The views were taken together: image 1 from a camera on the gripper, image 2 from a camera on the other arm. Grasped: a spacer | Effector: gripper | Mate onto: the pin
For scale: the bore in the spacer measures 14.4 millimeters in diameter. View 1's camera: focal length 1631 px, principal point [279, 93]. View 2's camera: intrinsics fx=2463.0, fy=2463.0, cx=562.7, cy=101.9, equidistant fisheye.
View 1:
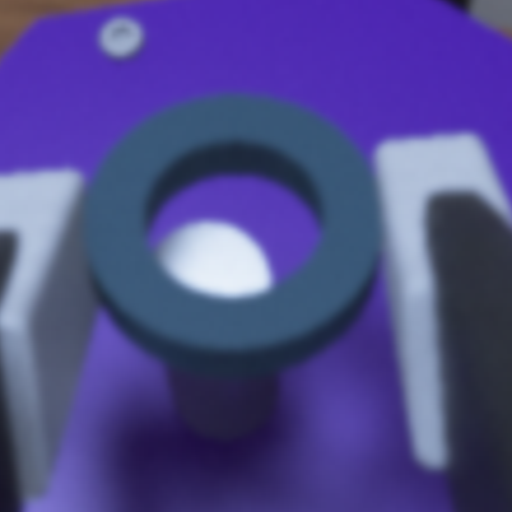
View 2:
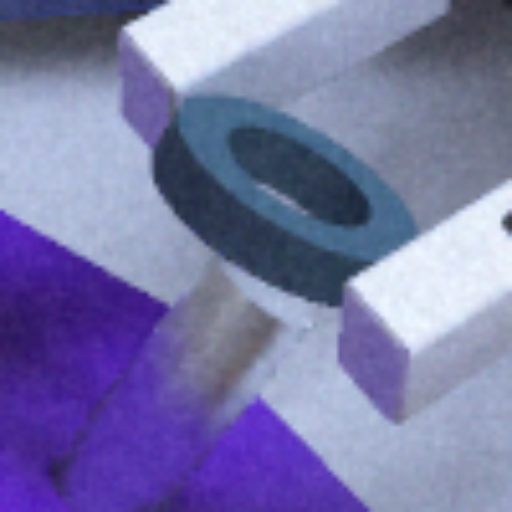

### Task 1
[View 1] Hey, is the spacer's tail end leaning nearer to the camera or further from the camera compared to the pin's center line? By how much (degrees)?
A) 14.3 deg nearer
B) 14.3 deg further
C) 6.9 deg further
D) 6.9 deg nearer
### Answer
C
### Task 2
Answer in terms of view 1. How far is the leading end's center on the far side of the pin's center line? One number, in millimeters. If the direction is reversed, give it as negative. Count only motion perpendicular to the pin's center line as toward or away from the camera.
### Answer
0.4
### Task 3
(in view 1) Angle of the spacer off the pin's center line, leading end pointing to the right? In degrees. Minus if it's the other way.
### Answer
-3.9
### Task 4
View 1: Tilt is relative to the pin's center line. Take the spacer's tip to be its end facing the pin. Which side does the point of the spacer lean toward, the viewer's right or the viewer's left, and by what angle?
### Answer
The viewer's left, 3.9°
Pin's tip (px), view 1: [203, 281]
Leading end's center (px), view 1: [235, 248]
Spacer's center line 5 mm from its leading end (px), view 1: [233, 215]
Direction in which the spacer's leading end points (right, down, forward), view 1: [0.00, 0.60, 0.80]
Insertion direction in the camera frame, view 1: [0.04, 0.49, 0.87]
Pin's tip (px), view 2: [265, 285]
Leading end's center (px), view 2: [270, 223]
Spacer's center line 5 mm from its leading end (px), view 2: [298, 177]
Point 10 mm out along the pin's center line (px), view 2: [333, 200]
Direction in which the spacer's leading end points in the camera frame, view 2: [-0.52, 0.80, 0.29]
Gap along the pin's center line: 4.6 mm
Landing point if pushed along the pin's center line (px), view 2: [239, 262]
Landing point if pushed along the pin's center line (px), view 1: [238, 270]
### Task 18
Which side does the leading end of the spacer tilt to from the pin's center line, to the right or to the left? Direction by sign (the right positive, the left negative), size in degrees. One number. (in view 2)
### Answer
6.0
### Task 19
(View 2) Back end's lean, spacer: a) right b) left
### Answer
b
